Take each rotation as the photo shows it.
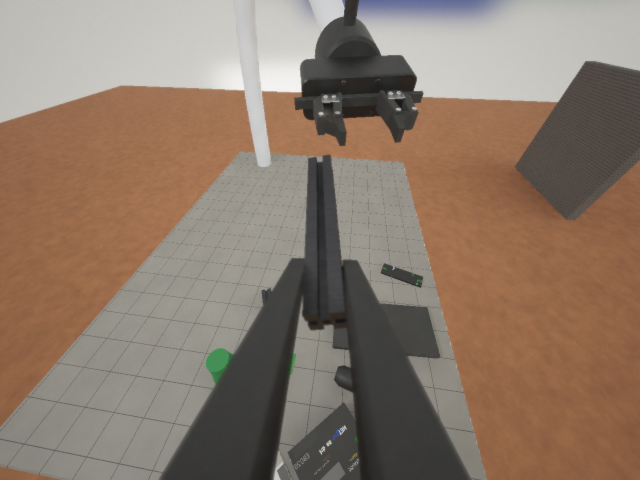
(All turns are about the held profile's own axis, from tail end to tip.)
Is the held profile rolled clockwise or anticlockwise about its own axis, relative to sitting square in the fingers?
anticlockwise
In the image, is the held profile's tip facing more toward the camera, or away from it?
away
